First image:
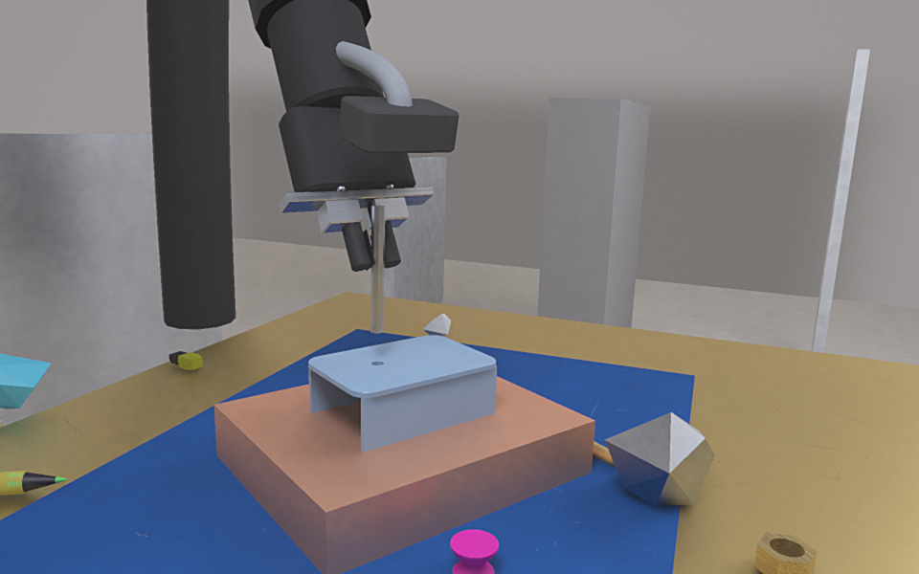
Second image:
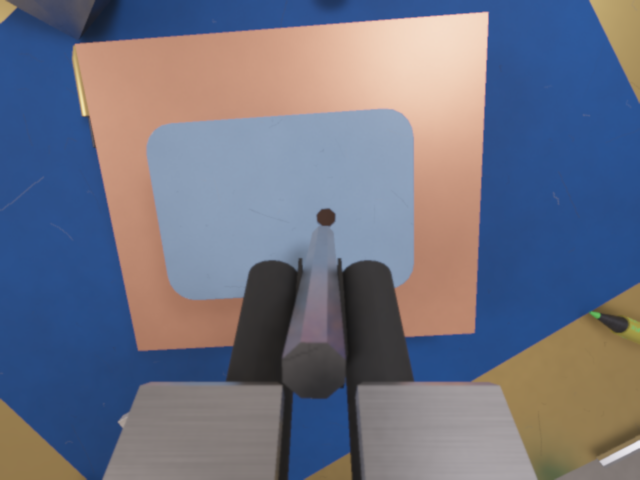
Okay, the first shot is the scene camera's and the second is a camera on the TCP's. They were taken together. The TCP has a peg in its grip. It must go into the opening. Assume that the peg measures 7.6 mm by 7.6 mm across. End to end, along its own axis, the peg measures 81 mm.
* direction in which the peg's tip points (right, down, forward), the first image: [-0.04, 0.97, 0.23]
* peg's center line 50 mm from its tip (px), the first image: x=377, y=255
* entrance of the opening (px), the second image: x=326, y=218
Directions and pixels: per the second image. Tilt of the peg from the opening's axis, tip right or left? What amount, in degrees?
right, 1 degree
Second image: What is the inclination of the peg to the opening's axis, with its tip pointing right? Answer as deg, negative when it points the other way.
1
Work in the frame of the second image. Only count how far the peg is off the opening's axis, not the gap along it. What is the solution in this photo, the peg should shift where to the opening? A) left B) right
B
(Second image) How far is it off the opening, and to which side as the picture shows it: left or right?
1 mm to the left
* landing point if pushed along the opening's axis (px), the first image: x=376, y=361
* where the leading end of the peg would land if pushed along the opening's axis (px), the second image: x=323, y=226
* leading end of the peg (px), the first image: x=376, y=331
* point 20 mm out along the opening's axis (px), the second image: x=326, y=226
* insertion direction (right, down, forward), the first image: [-0.03, 0.97, 0.23]
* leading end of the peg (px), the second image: x=323, y=236
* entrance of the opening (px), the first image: x=377, y=363
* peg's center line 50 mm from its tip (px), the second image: x=319, y=283
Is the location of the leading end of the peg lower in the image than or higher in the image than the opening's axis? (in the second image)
lower
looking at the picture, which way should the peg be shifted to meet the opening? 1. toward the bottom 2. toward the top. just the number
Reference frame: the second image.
2
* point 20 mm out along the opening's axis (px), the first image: x=377, y=333
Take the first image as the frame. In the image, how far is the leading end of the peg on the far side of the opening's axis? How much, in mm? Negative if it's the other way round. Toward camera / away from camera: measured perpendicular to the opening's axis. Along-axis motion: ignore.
4
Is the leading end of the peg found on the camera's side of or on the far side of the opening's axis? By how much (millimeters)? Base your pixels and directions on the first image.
far side, 4 mm
